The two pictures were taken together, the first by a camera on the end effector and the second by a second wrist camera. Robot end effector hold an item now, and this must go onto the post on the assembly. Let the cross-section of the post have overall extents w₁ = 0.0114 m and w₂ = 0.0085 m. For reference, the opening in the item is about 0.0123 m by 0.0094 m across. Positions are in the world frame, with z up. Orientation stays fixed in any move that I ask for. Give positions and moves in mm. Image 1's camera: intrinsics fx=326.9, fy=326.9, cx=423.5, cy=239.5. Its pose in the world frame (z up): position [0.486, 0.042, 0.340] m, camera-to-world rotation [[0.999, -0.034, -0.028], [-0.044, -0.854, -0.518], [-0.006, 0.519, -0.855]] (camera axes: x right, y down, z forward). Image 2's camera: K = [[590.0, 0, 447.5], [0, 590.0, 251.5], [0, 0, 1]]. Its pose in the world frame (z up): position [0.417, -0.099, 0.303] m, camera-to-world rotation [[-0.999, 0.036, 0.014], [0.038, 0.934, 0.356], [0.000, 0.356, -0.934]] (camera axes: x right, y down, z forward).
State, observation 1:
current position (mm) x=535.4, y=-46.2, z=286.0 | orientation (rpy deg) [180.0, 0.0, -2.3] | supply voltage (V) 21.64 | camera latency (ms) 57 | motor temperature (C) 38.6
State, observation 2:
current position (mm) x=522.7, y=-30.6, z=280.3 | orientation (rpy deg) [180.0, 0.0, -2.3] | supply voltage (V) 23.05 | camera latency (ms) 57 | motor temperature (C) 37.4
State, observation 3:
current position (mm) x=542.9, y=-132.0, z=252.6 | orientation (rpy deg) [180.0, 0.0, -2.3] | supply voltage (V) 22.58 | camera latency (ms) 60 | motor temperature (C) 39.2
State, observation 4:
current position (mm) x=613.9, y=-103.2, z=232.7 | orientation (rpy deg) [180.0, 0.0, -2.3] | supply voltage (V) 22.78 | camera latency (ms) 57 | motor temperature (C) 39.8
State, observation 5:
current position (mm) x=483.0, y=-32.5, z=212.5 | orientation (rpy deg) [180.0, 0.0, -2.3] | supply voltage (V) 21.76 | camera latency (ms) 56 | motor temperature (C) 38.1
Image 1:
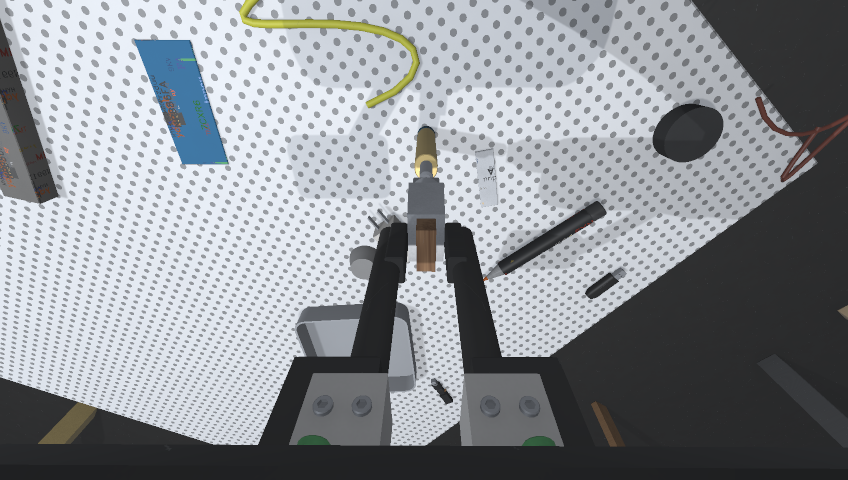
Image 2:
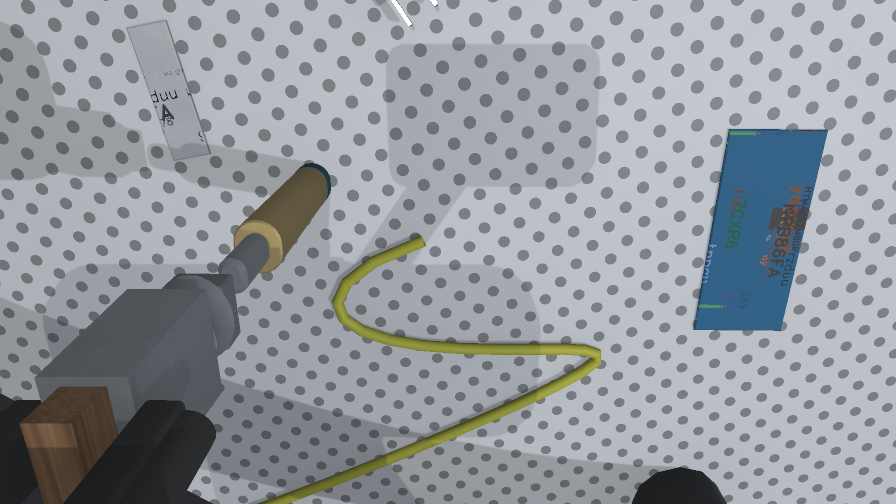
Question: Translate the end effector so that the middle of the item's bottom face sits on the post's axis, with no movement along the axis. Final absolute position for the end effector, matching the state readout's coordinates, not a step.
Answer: x=483.0, y=-32.5, z=212.5

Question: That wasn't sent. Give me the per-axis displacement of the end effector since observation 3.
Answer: x=-59.9, y=99.5, z=-40.1

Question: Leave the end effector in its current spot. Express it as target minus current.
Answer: x=0.0, y=0.0, z=0.0
